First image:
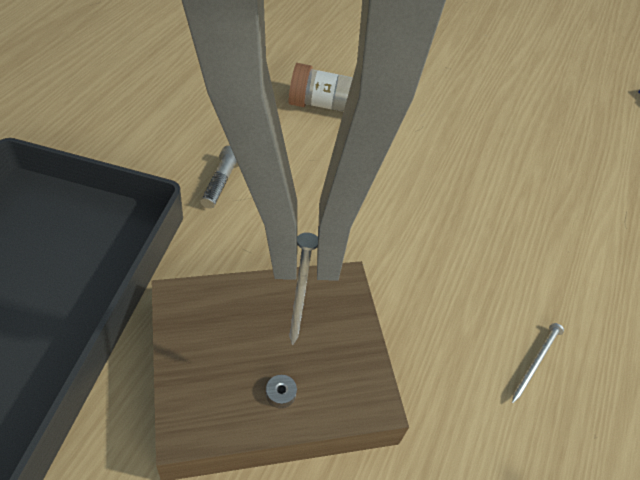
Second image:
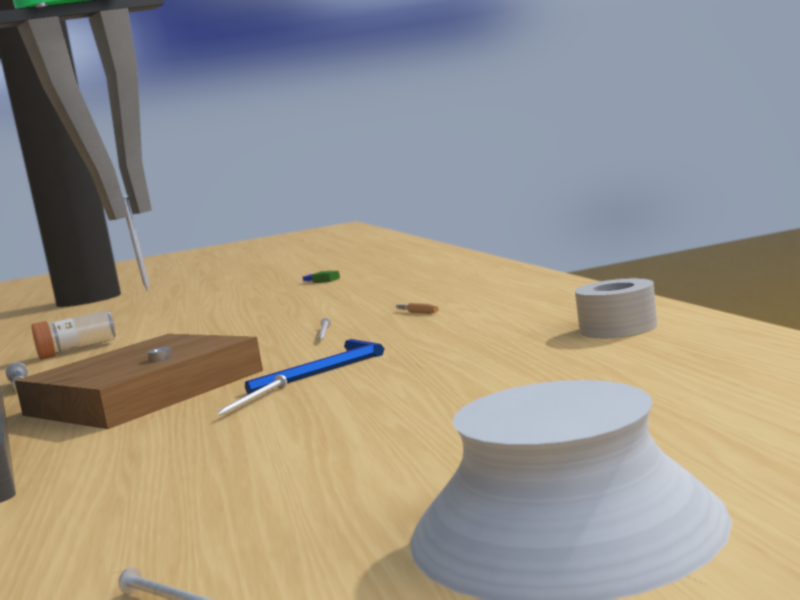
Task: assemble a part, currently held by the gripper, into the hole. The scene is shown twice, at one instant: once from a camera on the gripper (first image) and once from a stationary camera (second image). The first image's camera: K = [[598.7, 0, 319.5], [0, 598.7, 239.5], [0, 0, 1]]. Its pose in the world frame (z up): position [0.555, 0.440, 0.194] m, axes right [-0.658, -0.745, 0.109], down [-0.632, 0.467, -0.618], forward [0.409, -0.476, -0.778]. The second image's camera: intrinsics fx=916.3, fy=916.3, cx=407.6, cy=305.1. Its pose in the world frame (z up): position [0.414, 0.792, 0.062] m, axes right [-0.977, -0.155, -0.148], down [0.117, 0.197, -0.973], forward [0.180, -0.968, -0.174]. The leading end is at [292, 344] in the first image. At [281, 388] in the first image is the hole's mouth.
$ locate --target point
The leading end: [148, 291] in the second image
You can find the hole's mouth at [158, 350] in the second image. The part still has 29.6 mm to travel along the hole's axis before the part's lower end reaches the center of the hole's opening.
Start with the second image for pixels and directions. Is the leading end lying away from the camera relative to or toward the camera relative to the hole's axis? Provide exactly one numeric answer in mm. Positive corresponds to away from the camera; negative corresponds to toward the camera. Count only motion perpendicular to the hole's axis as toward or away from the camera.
4
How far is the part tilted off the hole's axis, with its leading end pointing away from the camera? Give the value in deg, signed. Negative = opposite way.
-9
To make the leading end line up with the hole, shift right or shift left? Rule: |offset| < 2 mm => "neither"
neither
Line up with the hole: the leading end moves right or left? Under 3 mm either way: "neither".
neither
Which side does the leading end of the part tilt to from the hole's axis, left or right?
right
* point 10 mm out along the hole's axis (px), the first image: [283, 377]
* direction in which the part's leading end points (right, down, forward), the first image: [-0.12, 0.74, 0.66]
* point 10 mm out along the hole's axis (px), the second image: [154, 330]
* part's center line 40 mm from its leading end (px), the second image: [128, 214]
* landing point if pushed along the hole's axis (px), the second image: [159, 348]
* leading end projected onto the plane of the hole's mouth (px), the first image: [286, 381]
